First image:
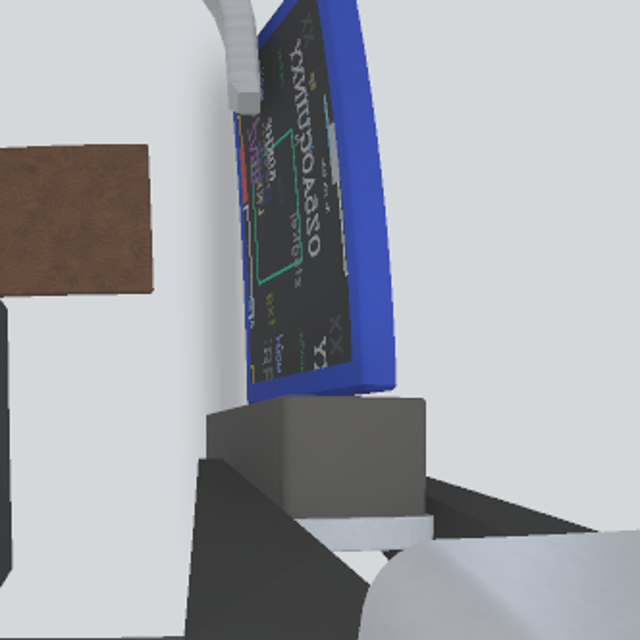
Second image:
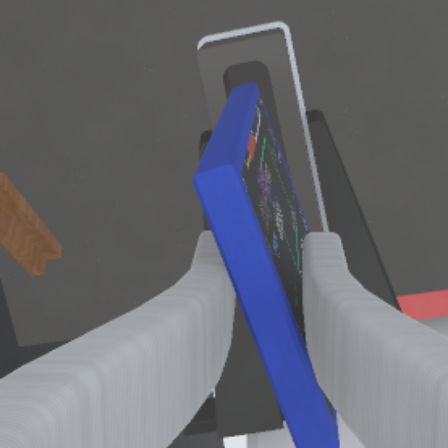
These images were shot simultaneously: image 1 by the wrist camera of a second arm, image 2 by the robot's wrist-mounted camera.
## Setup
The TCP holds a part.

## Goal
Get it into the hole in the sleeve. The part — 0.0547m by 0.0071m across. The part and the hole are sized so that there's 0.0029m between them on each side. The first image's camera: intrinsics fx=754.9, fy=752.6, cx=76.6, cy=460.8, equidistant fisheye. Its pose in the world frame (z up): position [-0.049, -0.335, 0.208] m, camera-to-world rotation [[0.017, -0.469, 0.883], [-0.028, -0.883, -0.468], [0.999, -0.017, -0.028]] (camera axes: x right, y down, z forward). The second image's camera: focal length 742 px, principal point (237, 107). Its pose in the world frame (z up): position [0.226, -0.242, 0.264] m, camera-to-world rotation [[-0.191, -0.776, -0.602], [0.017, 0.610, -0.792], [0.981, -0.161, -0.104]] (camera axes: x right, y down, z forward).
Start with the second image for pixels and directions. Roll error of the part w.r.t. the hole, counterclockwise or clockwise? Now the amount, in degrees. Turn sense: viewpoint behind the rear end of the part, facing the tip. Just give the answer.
Counterclockwise, 8 degrees
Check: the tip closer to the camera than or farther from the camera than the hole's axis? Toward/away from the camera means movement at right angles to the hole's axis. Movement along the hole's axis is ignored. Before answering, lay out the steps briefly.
The second image: tip at (276, 175), hole at (265, 167)
The first image: tip at (311, 399), hole at (294, 407)
Let g be the gap along the axis, d the offset away from the second image's camera, and s the offset to the right in the second image
s ≈ 3.3 mm
In the second image it looks 2.0 mm out along the axis: 0.27 g + 0.96 d - 0.03 s = 2.0
In the first image it looks 1.7 mm out along the axis: 1.0 g + 0.05 d = 1.7
Solving: g = 1.6 mm, d = 1.7 mm
Final answer: Farther
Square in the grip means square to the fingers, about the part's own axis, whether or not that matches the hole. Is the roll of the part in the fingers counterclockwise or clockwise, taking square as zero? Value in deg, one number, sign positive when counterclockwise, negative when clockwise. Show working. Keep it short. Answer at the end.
Across its tip, its midline runs from (267, 178) to (286, 172)
Square in the fingers, that would run from (266, 175) to (286, 175)
So it's rolled about 20° counterclockwise
Final answer: 20
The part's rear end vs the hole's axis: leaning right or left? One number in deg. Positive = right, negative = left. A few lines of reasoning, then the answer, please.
Tip at (276, 175)
50 mm back along its center line: (272, 242)
If it were straight, that would be at (275, 241)
The difference has a component of 2.9 px left
At about 4.74 px/mm, that's 2.9 / 4.74 = 0.6 mm
Its rear end leans asin(0.6 / 50) = 1° that way, so its tip points right
Final answer: -1
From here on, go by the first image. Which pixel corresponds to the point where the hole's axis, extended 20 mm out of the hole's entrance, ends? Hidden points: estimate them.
(292, 310)
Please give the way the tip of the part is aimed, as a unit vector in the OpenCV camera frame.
[0.01, 1.00, 0.02]
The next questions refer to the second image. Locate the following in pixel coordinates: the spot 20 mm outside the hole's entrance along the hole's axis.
(263, 189)
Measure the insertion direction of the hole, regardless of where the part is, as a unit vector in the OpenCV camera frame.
[0.05, -0.19, 0.98]
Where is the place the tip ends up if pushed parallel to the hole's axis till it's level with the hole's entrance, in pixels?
(276, 174)
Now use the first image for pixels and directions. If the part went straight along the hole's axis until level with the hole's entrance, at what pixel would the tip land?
(311, 407)
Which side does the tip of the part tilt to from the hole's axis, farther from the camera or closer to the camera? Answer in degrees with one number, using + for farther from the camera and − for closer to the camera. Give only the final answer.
0
